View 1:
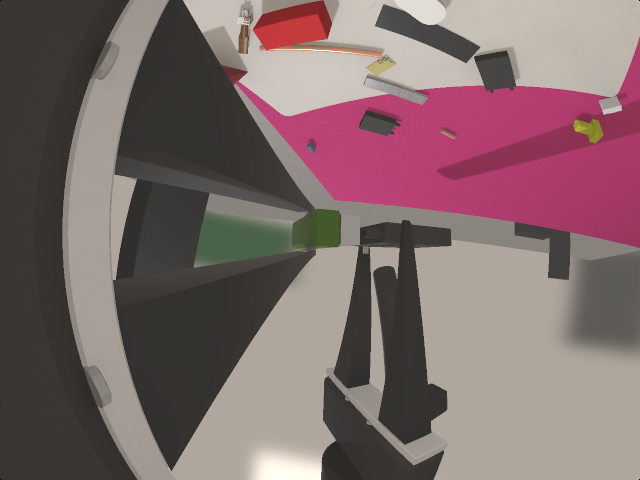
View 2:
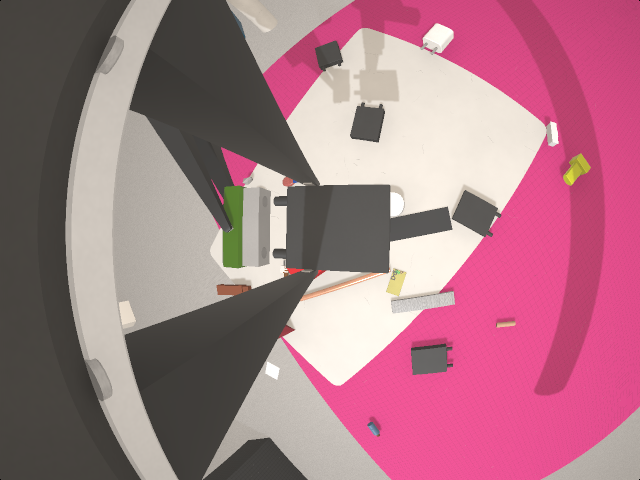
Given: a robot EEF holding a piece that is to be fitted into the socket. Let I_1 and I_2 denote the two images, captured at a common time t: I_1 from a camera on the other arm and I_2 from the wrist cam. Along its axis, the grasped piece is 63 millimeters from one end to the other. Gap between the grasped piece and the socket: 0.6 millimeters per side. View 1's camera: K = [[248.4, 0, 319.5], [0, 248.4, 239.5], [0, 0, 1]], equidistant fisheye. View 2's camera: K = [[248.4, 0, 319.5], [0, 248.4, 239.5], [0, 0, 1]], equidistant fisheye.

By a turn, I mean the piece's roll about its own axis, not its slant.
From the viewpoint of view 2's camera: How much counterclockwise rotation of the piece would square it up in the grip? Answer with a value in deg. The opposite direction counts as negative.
0
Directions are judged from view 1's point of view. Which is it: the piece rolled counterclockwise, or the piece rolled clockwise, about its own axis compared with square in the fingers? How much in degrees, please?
0°
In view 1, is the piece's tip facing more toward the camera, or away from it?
Toward
